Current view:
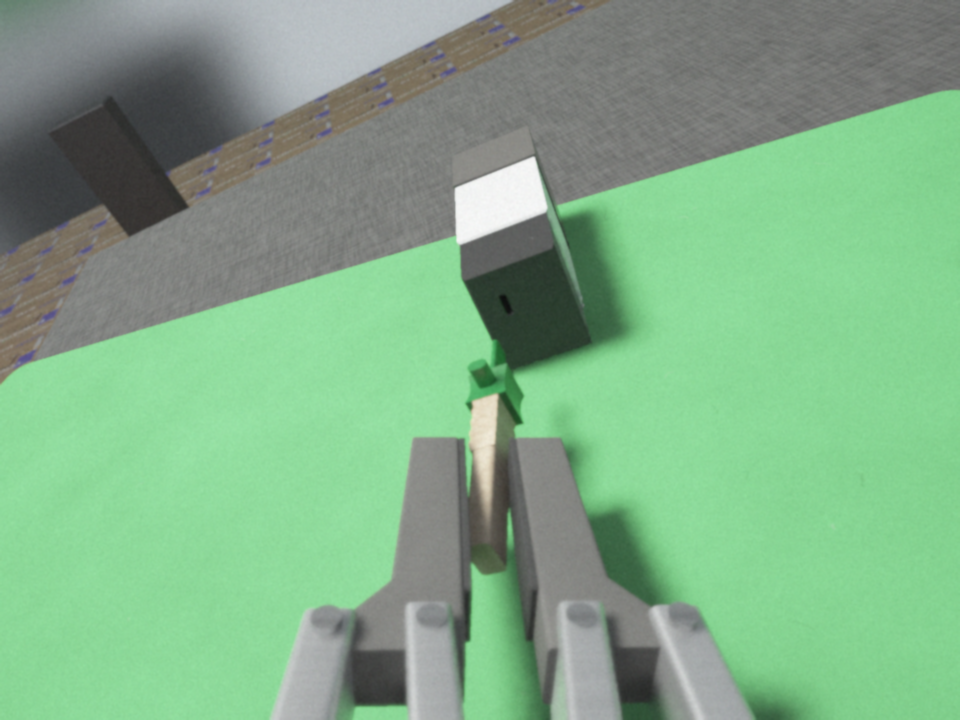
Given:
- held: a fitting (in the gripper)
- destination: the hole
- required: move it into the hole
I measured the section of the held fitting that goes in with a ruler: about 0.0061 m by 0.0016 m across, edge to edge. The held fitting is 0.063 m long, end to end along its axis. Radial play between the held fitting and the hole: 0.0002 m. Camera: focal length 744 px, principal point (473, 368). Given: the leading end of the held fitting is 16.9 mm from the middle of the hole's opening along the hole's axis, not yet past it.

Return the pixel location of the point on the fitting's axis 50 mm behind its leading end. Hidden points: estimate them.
(488, 505)
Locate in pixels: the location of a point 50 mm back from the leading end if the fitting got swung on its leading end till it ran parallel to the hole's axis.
(514, 499)
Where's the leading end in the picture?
(498, 348)
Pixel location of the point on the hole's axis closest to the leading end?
(510, 342)
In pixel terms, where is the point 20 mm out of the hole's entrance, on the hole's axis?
(511, 349)
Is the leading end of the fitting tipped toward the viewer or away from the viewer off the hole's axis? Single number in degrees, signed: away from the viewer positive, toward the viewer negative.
-1
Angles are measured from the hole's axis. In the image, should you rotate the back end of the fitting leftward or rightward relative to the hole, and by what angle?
Rightward, 6°
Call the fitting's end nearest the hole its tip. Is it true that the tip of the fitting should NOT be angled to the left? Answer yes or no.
no
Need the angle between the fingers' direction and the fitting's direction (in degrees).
12°
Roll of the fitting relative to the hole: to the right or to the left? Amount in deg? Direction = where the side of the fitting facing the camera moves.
Left, 3°
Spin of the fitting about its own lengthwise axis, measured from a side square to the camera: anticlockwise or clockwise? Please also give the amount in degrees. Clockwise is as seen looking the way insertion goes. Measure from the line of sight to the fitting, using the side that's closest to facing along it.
Anticlockwise, 27°
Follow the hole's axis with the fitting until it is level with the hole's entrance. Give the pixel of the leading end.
(495, 310)
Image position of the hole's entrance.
(506, 305)
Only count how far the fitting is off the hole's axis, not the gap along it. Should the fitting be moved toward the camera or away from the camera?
toward the camera
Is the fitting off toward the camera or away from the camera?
away from the camera
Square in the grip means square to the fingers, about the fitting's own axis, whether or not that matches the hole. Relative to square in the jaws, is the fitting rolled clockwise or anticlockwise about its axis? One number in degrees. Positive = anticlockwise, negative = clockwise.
27
